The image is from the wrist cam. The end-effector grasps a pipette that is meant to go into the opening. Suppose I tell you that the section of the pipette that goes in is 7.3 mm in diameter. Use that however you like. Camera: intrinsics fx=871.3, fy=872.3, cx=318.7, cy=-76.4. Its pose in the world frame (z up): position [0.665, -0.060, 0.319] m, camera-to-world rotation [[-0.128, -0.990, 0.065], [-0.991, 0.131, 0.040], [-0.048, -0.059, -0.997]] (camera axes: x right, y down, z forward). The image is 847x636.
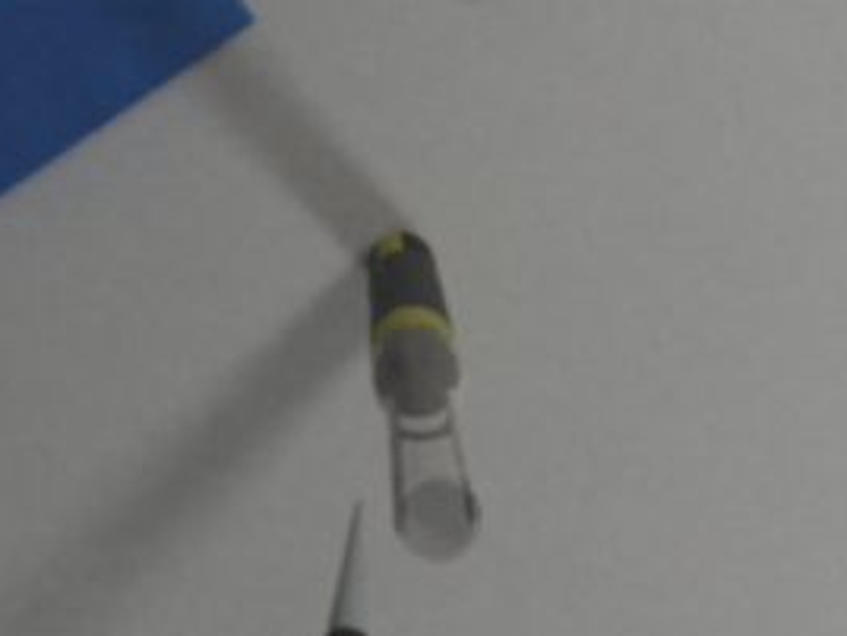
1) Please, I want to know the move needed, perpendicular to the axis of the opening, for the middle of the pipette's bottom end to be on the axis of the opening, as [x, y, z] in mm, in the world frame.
[-6.8, -13.8, 0.0]
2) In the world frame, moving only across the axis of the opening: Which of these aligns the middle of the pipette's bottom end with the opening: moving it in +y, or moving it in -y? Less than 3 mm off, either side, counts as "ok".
-y
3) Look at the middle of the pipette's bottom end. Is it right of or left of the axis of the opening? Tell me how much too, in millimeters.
Left, 14.1 mm
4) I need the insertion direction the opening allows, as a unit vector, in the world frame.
[0.00, 0.00, -1.00]
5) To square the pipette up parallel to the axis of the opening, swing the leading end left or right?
Left
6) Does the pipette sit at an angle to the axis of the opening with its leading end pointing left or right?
Right
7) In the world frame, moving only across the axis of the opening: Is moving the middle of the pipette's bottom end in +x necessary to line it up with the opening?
No
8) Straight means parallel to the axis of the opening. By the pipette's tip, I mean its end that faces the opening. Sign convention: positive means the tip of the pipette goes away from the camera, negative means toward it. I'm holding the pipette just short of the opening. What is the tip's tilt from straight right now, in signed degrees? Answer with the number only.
2.3
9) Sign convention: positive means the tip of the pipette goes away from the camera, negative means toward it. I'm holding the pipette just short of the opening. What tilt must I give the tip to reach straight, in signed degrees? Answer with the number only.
-2.3
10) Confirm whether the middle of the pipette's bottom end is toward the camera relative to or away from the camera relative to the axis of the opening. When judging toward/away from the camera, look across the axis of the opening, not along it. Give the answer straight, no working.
Toward
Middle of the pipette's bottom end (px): (359, 503)
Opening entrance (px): (437, 517)
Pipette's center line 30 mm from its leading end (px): (351, 615)
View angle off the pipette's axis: 28.1°
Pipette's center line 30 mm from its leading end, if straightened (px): (359, 624)
